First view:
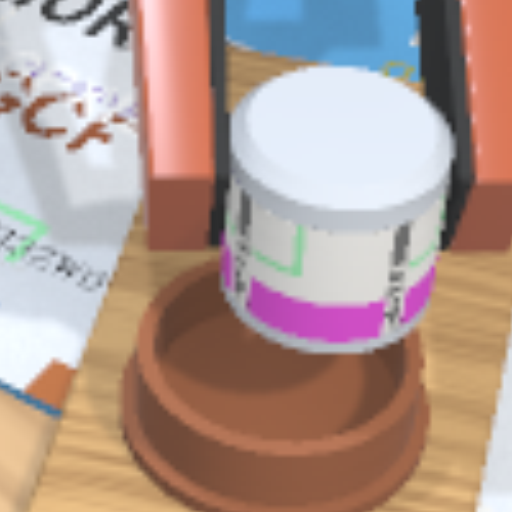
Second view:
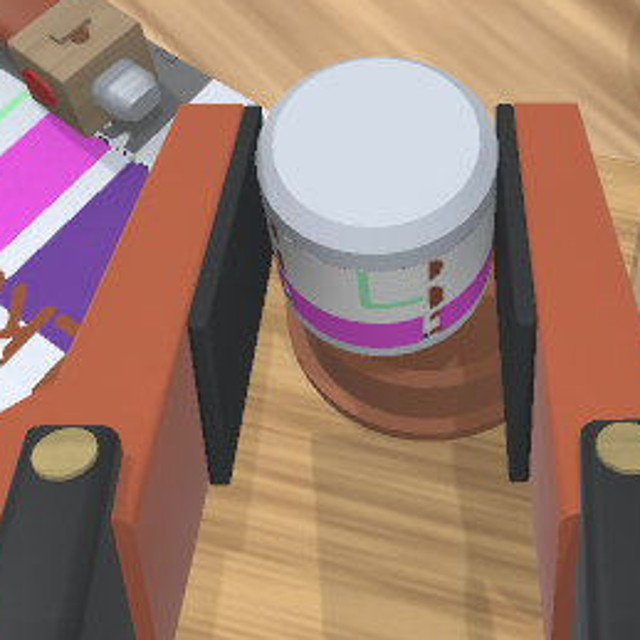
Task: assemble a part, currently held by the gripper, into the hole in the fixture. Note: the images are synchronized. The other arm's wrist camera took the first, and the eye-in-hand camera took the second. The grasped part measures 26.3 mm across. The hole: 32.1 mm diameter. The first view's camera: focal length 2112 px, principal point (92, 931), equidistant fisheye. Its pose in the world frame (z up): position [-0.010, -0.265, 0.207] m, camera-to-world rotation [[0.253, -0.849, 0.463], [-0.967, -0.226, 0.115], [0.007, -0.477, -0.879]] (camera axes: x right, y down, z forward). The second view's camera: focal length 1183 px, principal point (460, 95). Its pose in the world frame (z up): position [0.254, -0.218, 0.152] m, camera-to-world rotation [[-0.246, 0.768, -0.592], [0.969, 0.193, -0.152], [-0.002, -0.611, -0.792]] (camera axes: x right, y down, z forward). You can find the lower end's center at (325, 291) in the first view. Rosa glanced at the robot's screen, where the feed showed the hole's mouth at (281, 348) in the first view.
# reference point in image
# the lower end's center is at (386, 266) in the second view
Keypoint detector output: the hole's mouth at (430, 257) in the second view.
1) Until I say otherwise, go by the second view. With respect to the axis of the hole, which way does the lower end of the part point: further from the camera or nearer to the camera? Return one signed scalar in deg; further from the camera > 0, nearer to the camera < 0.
0
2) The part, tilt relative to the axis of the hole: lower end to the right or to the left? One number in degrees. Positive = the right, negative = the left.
-1
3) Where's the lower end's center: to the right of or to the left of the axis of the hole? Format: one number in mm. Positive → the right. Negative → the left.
-5.8
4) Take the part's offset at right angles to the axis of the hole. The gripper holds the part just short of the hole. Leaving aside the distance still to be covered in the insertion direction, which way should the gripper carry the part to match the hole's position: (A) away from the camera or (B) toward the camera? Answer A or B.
A
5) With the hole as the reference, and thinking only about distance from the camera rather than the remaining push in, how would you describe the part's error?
Closer to the camera than the target
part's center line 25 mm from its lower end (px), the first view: (341, 141)
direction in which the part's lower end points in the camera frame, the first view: [0.01, 0.48, 0.88]
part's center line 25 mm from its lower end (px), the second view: (377, 152)
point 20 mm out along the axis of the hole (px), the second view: (426, 173)
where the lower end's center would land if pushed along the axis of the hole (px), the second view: (388, 289)
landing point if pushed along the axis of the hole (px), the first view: (321, 323)
